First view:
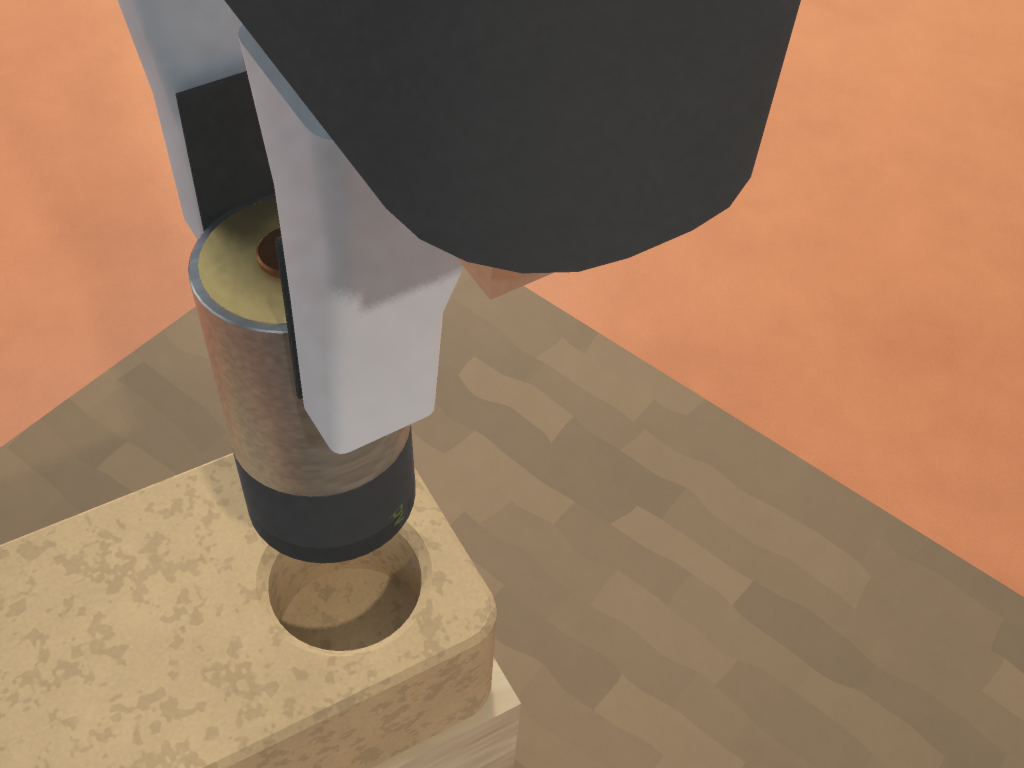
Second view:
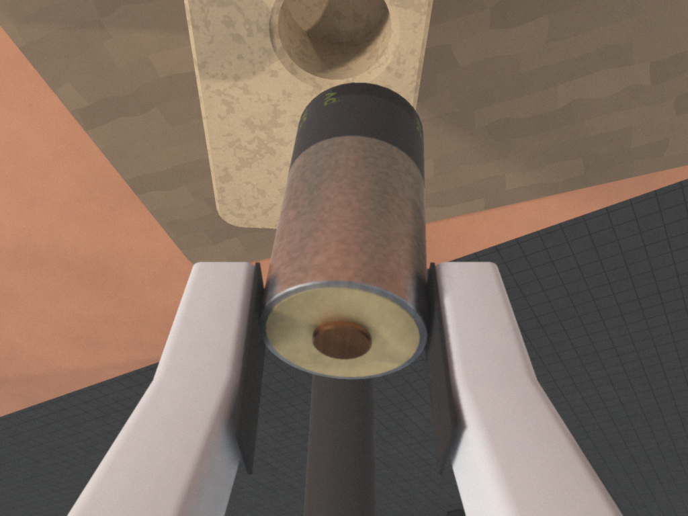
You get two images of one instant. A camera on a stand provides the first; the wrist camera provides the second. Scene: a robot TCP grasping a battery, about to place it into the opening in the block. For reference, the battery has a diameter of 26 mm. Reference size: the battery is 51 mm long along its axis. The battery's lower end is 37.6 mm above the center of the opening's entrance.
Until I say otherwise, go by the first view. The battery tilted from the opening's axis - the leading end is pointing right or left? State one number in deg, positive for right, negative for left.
1
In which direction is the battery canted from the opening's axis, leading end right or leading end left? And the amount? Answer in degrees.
1° right
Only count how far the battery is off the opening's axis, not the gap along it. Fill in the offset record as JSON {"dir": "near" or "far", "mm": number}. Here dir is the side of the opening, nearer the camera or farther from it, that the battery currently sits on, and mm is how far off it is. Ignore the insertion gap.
{"dir": "near", "mm": 7.1}
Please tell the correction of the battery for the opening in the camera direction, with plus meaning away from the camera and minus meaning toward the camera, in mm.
+7.1 mm
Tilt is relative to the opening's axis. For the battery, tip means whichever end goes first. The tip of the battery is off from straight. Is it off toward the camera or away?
toward
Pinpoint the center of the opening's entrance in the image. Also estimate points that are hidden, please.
(344, 575)
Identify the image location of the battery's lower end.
(332, 493)
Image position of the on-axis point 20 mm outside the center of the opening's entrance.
(337, 516)
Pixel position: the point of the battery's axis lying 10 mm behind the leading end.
(325, 454)
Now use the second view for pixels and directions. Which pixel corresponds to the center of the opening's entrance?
(334, 33)
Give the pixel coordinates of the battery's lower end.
(360, 136)
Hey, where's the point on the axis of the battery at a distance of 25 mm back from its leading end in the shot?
(352, 221)
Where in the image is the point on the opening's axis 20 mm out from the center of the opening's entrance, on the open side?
(331, 77)
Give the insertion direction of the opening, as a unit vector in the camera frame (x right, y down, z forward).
[0.02, -0.75, 0.66]
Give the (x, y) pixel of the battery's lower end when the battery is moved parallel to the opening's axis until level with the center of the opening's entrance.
(360, 44)
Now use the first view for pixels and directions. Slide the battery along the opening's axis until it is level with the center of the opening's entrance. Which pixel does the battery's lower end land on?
(346, 610)
